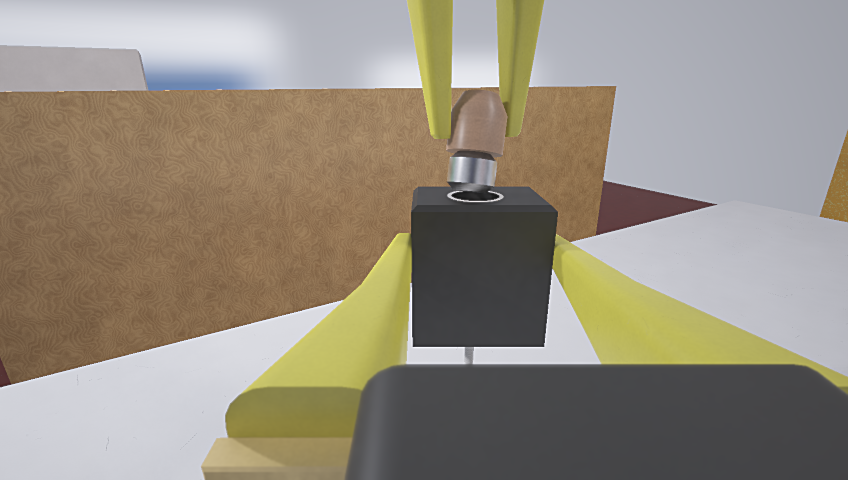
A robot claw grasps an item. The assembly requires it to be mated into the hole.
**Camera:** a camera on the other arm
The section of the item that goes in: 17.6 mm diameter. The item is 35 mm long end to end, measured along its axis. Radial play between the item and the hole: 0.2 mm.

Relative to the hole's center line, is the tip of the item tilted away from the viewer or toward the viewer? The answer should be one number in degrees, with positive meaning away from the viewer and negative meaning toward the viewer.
-14
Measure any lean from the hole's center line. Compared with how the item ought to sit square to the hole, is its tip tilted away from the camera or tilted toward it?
Toward it
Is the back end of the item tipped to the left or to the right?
right
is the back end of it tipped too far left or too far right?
right
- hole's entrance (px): [475, 195]
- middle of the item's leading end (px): [469, 191]
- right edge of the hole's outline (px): [499, 196]
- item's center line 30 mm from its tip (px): [479, 108]
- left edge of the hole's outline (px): [451, 195]
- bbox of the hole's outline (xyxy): [451, 190, 499, 201]
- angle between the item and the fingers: 11°
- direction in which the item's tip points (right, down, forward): [-0.11, 0.99, 0.09]
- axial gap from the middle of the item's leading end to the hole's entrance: 2 mm
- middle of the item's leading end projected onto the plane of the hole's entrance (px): [469, 196]
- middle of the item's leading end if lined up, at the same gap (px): [475, 190]
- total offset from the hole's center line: 2 mm
